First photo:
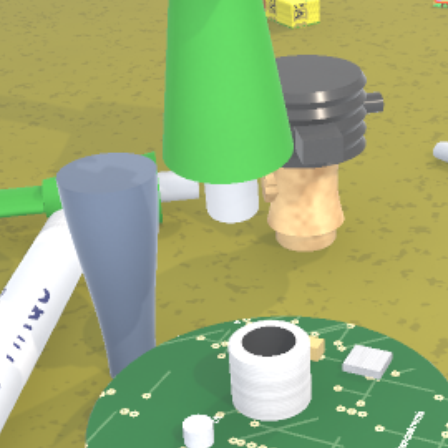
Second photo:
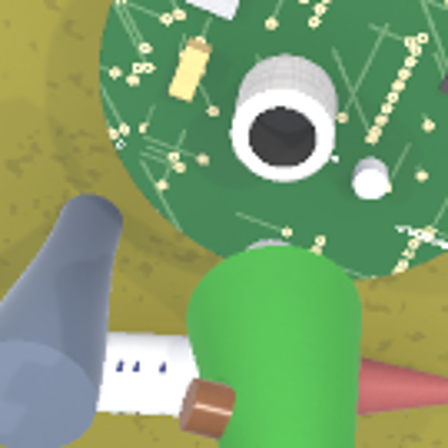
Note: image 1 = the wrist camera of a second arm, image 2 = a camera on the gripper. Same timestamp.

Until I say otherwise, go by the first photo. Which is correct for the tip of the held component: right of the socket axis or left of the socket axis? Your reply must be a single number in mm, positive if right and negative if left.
-5

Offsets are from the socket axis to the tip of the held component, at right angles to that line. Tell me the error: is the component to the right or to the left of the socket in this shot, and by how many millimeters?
To the left, 5 millimeters

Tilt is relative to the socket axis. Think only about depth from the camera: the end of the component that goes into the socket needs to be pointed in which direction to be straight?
Toward the camera

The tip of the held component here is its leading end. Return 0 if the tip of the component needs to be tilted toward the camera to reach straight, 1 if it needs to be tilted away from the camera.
0

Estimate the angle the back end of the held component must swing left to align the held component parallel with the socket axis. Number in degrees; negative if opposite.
-1
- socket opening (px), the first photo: (268, 341)
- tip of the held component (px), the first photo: (233, 209)
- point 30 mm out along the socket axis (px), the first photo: (261, 196)
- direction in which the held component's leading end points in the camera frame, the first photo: [0.04, 0.78, 0.63]
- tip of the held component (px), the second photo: (269, 267)
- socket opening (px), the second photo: (282, 137)
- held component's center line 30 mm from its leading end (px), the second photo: (284, 412)
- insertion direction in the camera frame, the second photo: [-0.02, -0.52, 0.85]
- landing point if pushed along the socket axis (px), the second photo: (282, 167)
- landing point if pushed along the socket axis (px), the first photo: (242, 341)

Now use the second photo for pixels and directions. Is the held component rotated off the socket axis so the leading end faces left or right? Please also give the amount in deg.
left, 7°

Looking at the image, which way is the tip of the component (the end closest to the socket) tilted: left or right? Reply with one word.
left
